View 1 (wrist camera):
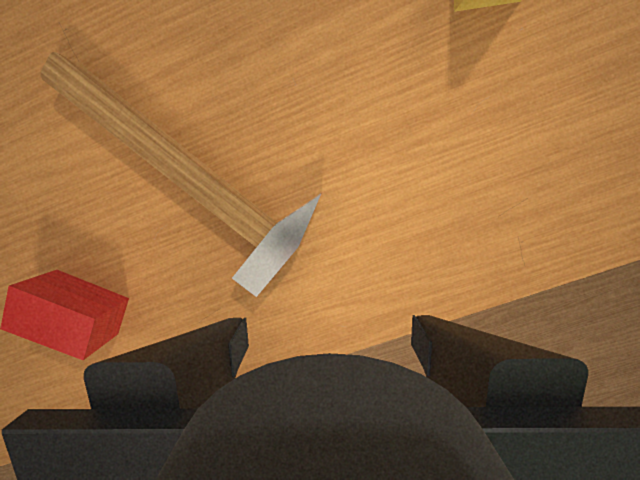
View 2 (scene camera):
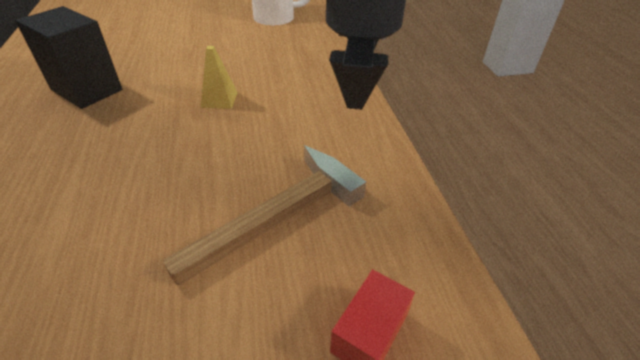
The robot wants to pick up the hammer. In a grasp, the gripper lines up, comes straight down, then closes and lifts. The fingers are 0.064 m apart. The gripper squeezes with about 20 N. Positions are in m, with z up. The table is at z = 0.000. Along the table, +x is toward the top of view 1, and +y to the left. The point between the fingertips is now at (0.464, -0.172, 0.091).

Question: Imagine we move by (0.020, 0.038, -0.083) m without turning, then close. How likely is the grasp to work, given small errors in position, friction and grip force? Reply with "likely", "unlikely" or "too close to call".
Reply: too close to call

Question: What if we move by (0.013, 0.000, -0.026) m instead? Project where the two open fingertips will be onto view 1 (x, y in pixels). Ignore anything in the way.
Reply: (261, 278) and (396, 275)

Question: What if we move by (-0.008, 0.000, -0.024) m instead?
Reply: (262, 318) and (394, 316)

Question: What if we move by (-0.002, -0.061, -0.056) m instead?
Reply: (376, 284) and (486, 282)

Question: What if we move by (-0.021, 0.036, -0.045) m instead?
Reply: (209, 320) and (321, 319)

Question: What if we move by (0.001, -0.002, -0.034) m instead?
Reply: (269, 293) and (394, 291)

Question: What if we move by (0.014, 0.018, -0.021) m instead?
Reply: (220, 277) and (360, 275)

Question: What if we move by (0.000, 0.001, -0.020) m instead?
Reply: (256, 308) and (394, 306)

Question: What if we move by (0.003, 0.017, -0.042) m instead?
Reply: (238, 284) and (356, 282)
